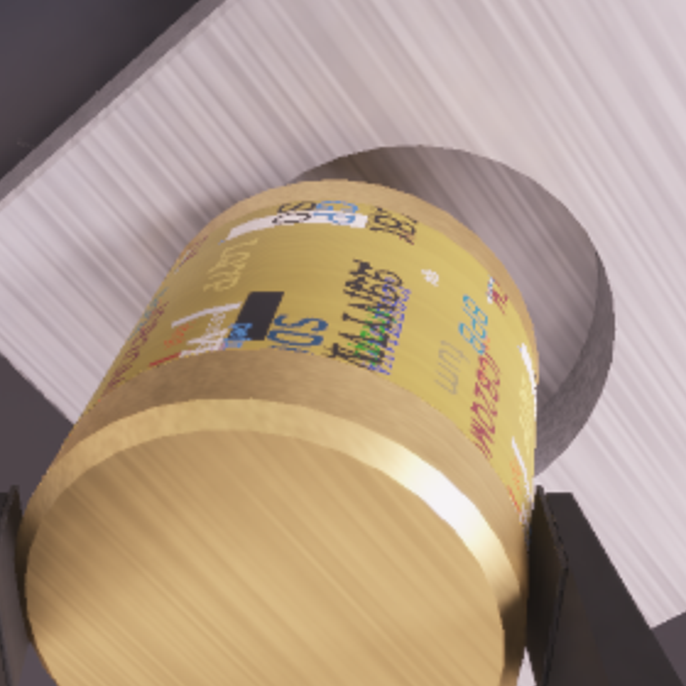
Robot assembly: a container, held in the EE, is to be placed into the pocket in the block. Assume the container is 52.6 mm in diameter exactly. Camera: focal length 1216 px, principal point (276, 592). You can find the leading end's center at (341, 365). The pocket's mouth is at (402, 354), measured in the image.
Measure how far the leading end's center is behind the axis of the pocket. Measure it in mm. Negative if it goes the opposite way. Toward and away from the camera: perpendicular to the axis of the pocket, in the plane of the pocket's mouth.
-1.8
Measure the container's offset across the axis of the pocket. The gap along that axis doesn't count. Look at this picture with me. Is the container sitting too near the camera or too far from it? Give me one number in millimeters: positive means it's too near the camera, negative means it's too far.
+1.8 mm
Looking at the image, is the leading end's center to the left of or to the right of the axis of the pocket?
Left
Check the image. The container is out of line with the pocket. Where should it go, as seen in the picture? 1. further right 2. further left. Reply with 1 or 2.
1
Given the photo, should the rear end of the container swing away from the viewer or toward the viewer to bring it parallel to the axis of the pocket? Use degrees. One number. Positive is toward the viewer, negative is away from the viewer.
-1
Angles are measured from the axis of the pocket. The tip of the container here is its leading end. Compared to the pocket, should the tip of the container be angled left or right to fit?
Left.
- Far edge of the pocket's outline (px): (403, 522)
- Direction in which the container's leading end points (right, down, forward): [0.19, -0.62, 0.76]
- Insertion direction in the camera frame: [0.05, -0.63, 0.77]
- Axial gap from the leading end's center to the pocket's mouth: 5.9 mm
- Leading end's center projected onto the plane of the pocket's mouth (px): (342, 345)
